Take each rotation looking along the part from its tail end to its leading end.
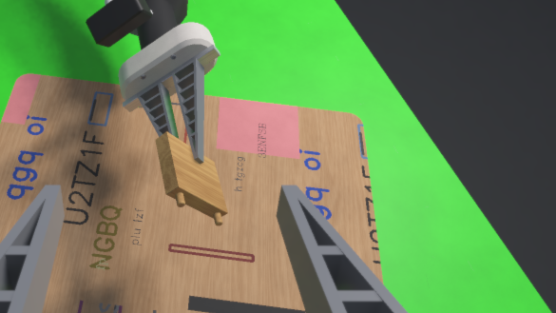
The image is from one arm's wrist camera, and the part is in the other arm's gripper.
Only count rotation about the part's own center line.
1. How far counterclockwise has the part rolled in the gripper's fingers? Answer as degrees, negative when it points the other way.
-7
